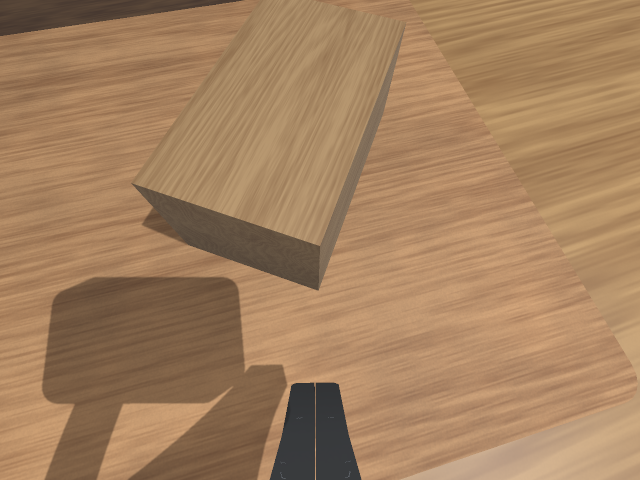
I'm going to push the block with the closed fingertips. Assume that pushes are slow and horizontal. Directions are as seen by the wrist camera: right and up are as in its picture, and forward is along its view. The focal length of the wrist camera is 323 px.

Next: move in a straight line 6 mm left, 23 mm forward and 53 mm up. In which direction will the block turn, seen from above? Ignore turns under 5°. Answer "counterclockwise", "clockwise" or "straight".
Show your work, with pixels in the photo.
The push goes from (315, 392) to (299, 206).
In the photo, it goes mostly up.
The center of mass is at (292, 138). Projected to the push's height, it's at (289, 107).
The push's line passes through the center of mass.
Pushing up, through the center of mass, slides it with almost no turn.
Answer: straight

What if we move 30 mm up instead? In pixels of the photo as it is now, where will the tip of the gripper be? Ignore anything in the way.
(315, 282)
